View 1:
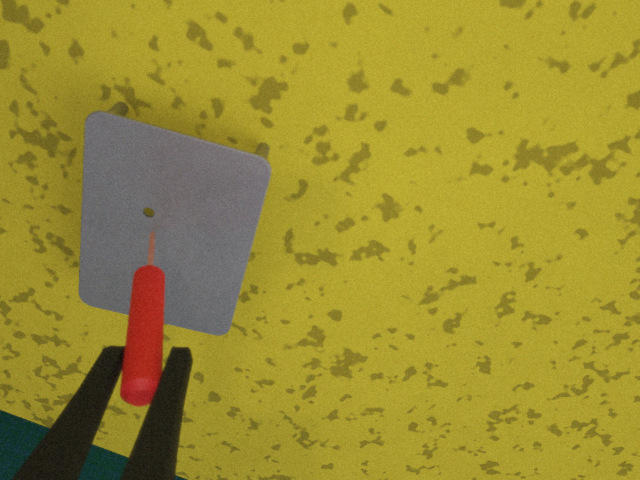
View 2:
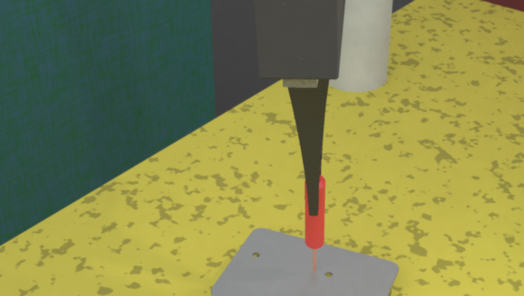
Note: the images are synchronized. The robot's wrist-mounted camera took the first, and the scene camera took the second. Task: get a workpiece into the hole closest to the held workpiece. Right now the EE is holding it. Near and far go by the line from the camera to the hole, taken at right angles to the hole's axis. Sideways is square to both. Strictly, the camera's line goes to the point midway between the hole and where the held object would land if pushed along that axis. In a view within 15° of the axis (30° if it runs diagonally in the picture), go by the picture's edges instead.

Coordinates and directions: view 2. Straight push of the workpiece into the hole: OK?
Not yet. Swing the workpiece's rear end 15° away from the camera, pivoting on its tip. Shift the workpiece 7.9 mm right. Then push it straight in.

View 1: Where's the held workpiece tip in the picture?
(152, 230)

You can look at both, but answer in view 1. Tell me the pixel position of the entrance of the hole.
(148, 212)

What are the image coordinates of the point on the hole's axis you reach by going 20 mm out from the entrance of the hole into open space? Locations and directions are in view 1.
(129, 241)

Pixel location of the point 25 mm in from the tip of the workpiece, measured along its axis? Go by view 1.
(150, 268)

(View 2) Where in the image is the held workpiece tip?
(314, 273)

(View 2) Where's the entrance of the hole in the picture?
(328, 274)

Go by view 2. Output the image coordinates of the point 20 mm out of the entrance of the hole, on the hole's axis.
(329, 246)

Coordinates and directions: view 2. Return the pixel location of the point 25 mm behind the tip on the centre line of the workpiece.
(314, 247)

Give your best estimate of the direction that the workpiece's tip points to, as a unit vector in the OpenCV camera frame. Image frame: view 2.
[0.04, 0.67, 0.74]

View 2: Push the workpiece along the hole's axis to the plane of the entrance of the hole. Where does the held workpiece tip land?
(314, 273)

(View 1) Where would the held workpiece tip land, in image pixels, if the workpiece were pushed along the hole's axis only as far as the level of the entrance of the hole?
(152, 230)
